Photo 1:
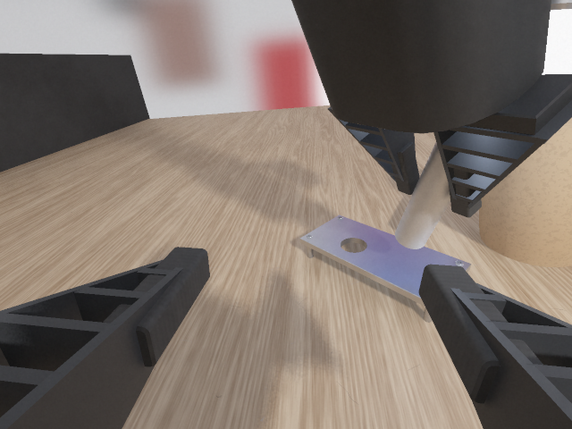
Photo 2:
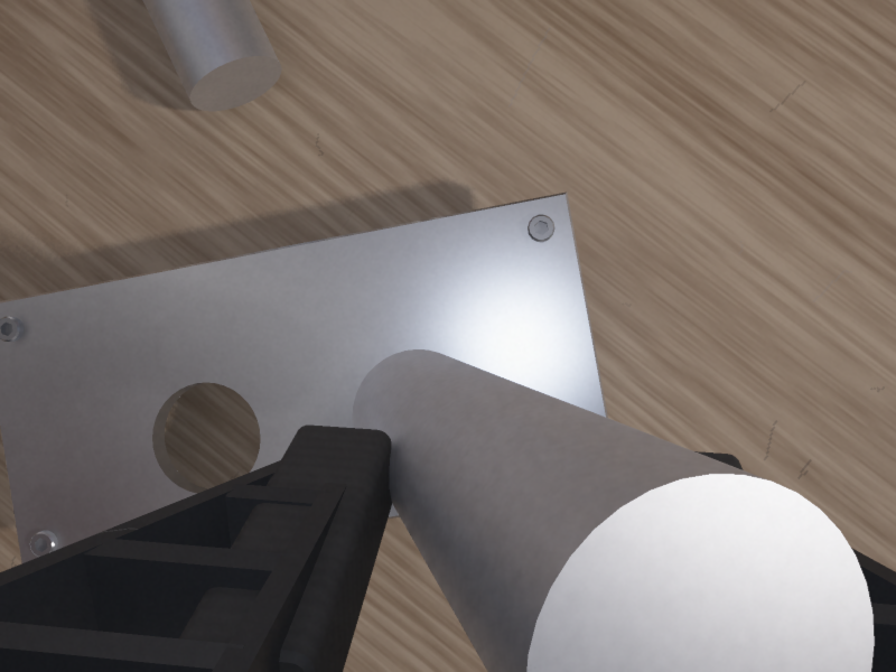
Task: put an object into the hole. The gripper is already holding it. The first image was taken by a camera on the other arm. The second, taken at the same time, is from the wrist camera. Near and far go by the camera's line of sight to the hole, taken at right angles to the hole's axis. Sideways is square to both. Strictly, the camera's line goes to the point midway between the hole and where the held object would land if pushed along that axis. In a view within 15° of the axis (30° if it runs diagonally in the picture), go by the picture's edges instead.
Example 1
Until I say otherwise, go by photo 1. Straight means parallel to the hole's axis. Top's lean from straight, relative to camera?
15° toward the camera.
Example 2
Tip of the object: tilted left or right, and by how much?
Left by 11°
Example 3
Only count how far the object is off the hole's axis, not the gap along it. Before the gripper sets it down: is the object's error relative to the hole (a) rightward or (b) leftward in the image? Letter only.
a
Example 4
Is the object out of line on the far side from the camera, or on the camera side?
On the camera side, 20.8 mm.
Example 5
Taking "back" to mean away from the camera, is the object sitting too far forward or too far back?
too far forward
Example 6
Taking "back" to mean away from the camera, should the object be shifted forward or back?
back
